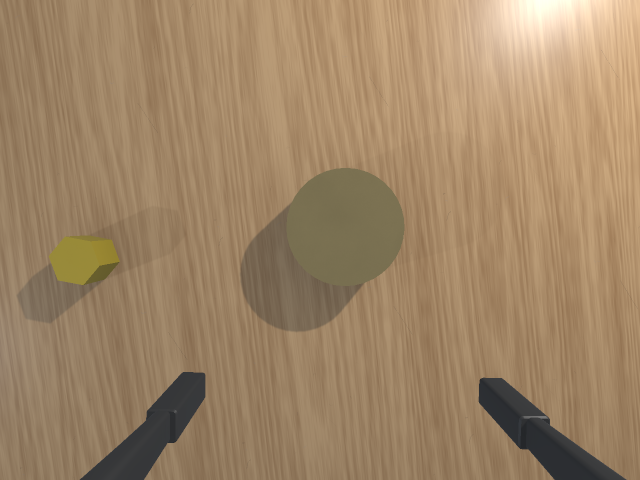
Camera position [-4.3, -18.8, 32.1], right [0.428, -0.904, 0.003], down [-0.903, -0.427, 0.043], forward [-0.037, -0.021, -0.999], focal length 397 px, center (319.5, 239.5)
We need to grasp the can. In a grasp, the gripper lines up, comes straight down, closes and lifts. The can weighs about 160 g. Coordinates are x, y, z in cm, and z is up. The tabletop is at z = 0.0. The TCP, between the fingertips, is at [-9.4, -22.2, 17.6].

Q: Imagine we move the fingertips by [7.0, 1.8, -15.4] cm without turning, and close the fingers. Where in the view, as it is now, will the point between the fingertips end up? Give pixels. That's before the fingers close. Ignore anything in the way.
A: [348, 210]

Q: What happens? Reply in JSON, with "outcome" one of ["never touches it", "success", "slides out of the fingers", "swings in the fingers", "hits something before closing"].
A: {"outcome": "success"}

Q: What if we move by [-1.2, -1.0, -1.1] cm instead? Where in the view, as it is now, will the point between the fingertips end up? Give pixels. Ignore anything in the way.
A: [351, 415]

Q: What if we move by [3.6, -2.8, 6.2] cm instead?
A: [553, 416]

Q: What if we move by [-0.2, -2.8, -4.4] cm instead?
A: [388, 379]

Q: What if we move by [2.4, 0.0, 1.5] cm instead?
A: [376, 341]

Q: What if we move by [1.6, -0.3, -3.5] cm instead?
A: [359, 328]

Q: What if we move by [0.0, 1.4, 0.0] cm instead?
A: [309, 371]

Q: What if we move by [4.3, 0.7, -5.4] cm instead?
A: [360, 261]

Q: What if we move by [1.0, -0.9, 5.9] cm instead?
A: [413, 476]
